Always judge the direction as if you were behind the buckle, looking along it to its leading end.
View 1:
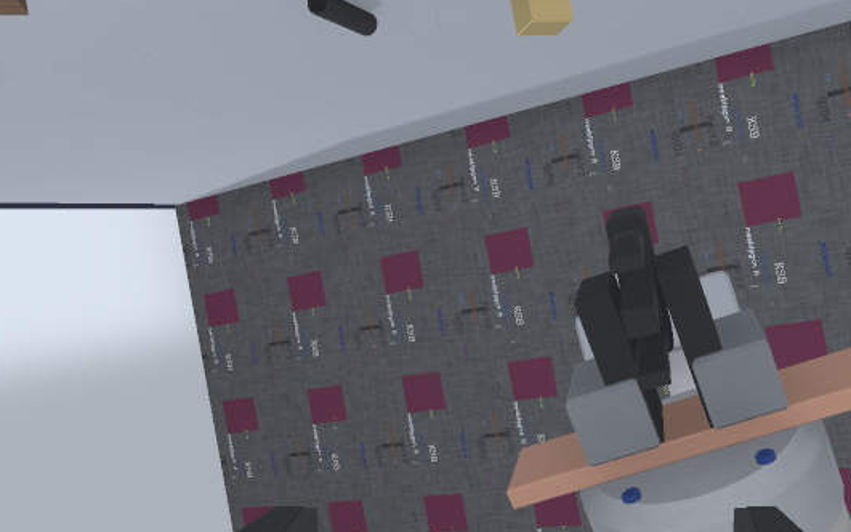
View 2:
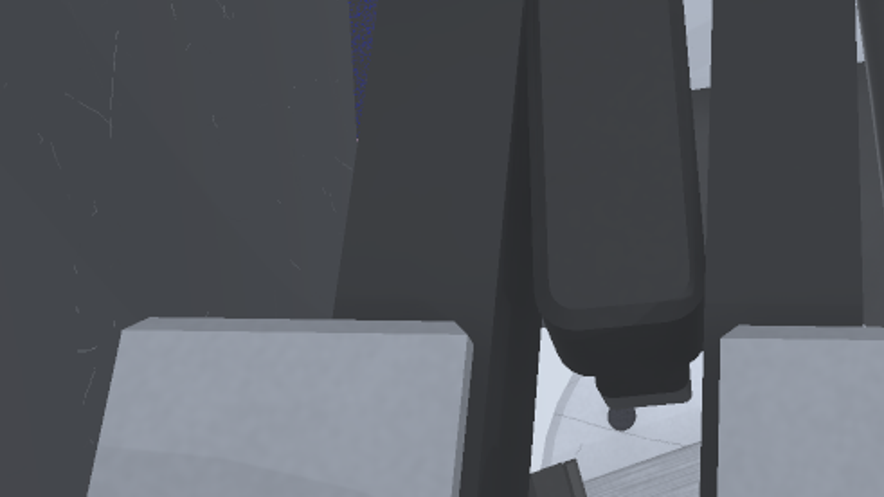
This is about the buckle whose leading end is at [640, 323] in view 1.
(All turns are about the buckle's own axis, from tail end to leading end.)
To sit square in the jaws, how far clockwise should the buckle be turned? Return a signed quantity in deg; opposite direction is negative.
6
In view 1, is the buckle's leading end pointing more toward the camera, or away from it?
toward
